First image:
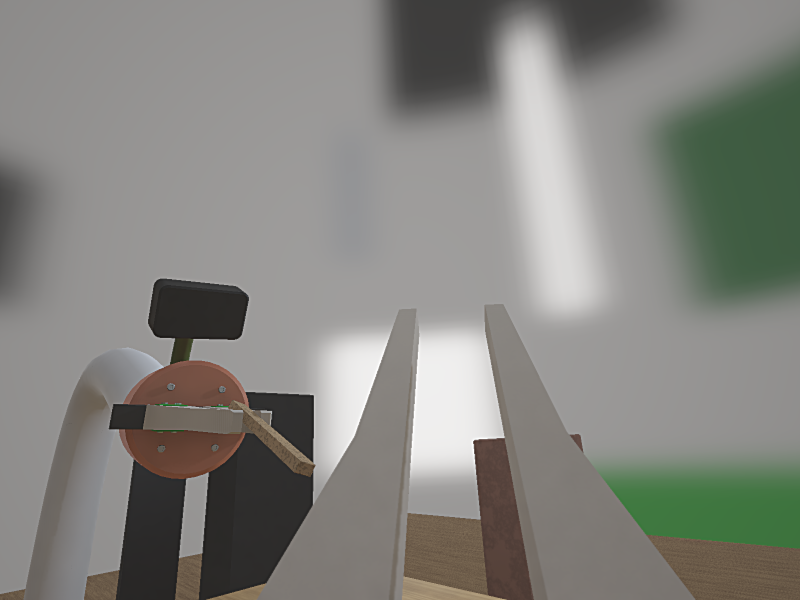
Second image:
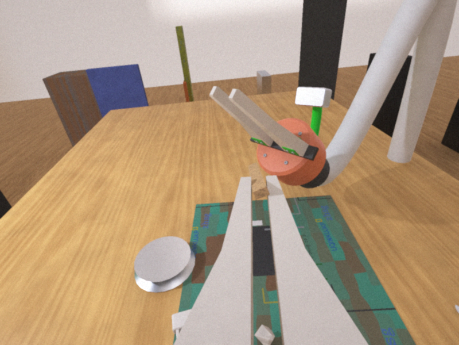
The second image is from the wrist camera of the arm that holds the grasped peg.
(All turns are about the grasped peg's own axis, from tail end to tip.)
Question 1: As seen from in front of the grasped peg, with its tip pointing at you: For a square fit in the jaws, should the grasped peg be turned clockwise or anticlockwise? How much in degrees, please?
18° anticlockwise
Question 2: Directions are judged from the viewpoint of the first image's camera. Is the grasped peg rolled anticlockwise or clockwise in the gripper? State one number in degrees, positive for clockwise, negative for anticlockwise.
18
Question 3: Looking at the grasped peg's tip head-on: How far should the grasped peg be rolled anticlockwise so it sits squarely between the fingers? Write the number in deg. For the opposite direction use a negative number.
18
